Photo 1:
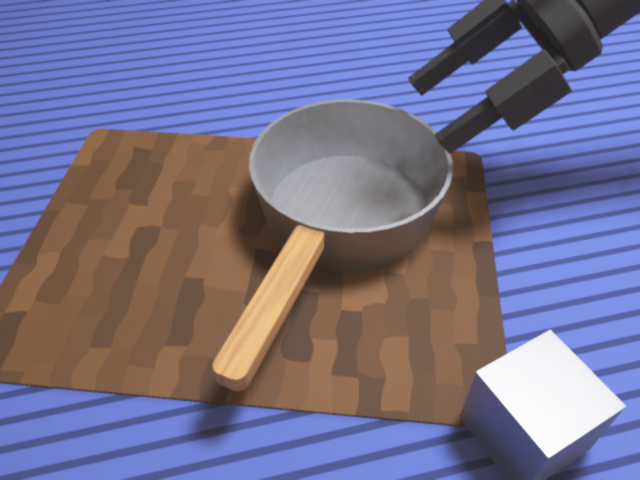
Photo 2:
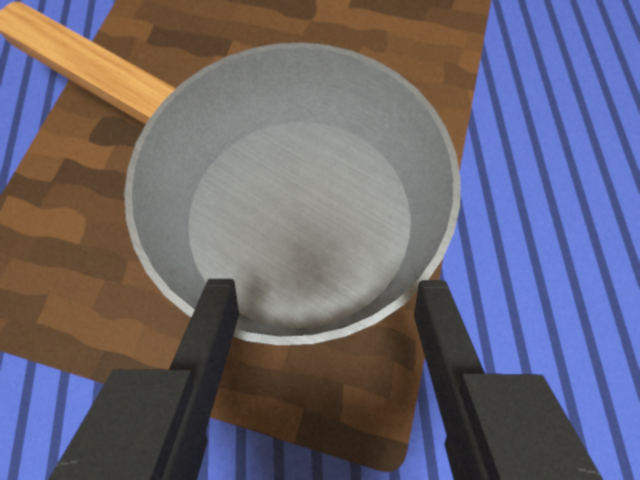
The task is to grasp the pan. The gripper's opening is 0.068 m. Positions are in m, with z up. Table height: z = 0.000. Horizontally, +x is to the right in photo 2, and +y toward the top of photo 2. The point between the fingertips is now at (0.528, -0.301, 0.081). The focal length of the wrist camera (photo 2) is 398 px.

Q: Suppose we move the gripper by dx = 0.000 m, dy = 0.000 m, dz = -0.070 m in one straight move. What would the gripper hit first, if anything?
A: The pan

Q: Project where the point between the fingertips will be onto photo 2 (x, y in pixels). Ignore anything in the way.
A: (326, 322)

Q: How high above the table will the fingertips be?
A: 0.011 m

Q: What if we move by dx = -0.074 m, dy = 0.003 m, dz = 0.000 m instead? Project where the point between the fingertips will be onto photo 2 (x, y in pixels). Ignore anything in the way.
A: (133, 290)

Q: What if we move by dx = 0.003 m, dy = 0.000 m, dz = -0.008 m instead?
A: (333, 302)

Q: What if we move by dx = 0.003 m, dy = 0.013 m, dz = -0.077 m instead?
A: (331, 301)

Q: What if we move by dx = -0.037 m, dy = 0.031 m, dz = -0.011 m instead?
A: (241, 232)
